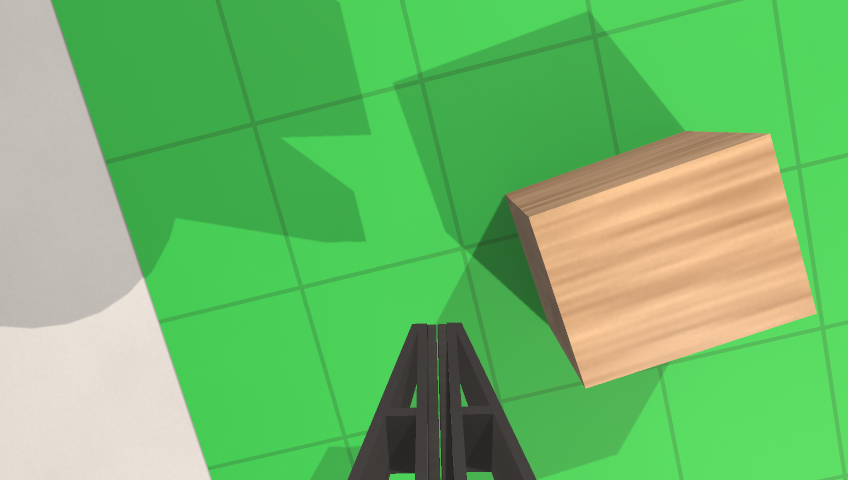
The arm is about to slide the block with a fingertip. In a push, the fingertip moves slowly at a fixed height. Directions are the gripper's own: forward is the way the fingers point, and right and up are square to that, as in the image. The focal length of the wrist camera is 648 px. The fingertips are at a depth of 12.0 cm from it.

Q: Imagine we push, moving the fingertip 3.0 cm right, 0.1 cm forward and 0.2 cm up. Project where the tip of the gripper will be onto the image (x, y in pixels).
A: (603, 326)

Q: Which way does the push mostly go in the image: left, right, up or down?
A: right

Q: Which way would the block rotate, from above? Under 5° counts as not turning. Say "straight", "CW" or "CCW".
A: CCW

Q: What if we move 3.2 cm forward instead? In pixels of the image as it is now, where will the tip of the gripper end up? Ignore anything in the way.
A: (434, 253)

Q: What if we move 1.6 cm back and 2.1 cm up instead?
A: (436, 302)
